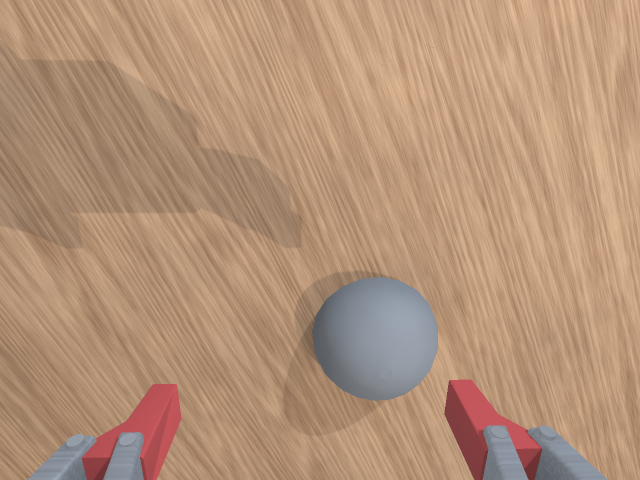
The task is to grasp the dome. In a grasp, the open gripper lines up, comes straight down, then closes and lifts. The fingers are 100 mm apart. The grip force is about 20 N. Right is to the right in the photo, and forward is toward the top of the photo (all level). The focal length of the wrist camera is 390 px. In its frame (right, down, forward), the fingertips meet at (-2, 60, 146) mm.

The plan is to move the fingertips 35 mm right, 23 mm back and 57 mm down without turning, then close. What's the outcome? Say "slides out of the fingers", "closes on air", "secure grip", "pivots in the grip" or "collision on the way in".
slides out of the fingers

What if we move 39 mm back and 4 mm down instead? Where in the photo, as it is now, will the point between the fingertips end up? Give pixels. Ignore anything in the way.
(314, 470)

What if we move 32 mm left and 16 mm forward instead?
(226, 366)

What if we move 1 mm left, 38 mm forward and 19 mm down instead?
(311, 285)

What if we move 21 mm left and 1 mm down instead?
(258, 399)

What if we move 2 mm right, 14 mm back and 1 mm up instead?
(319, 429)

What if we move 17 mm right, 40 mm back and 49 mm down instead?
(345, 394)

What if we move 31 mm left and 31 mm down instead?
(243, 351)
